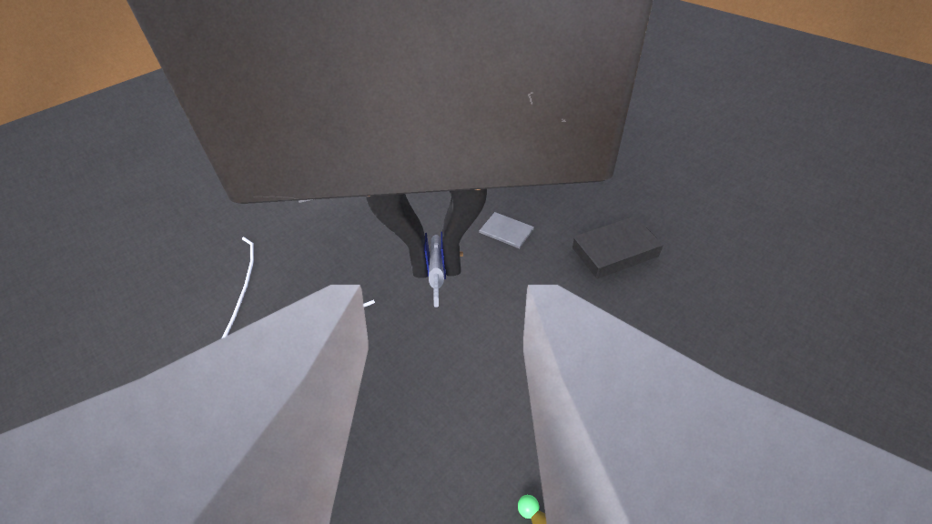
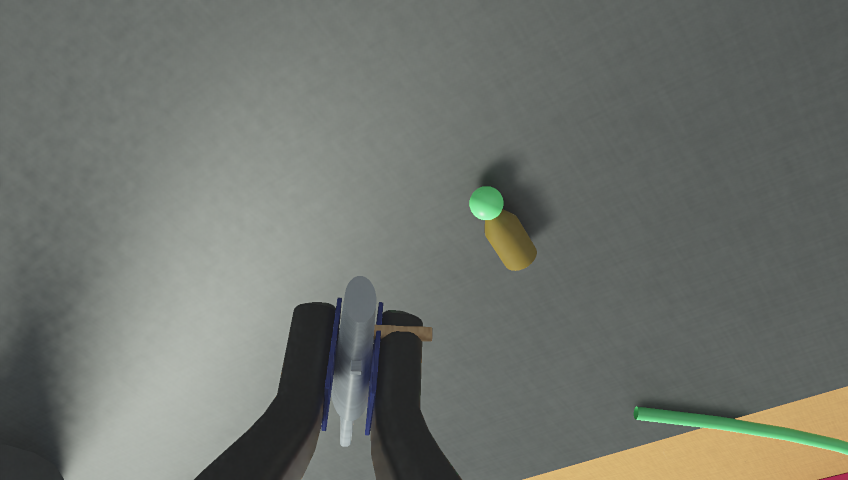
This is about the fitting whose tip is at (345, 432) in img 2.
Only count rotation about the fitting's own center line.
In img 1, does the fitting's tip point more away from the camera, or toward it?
toward
